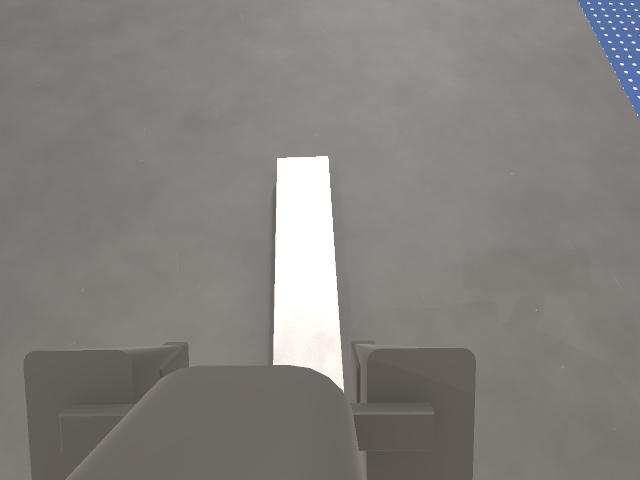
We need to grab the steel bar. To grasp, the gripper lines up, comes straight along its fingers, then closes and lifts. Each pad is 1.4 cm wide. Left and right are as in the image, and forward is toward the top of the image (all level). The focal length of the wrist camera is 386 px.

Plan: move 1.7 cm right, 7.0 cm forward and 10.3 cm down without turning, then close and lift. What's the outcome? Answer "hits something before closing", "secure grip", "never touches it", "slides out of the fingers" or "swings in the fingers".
swings in the fingers
